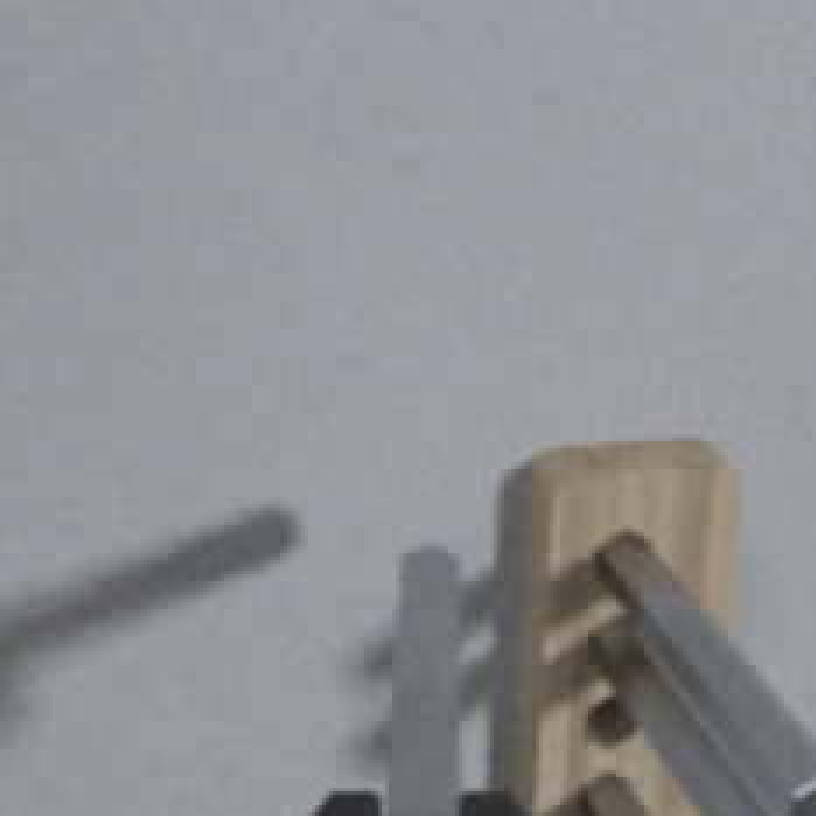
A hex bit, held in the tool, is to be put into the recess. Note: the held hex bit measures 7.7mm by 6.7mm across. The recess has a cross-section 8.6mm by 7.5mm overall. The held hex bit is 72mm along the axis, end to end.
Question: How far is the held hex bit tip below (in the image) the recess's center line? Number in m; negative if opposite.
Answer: -0.0334
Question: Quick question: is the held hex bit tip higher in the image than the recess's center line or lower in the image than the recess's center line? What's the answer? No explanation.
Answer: higher
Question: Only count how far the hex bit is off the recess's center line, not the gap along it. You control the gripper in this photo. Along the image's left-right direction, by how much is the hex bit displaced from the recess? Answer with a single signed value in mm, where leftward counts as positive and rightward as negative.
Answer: +29.6 mm
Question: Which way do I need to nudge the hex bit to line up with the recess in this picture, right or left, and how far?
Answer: Right, 29.6 mm
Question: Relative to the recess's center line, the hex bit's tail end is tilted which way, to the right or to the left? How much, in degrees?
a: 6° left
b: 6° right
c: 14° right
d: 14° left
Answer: d
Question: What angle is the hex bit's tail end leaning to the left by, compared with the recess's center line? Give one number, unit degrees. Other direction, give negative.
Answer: 14
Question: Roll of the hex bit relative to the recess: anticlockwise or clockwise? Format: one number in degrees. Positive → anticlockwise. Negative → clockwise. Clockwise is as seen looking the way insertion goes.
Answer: -1
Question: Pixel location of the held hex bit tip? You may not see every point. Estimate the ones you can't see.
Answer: [430, 572]
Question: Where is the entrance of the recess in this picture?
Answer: [610, 723]
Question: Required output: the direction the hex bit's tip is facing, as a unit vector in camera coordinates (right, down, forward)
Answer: [0.02, -0.54, 0.84]
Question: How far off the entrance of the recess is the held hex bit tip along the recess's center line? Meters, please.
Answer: 0.0195 m
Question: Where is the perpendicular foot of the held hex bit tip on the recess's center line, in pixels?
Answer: [659, 795]
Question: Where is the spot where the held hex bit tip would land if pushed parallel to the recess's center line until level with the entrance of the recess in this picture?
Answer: [392, 507]
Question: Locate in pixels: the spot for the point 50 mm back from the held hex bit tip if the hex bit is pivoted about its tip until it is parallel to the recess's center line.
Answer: [558, 789]
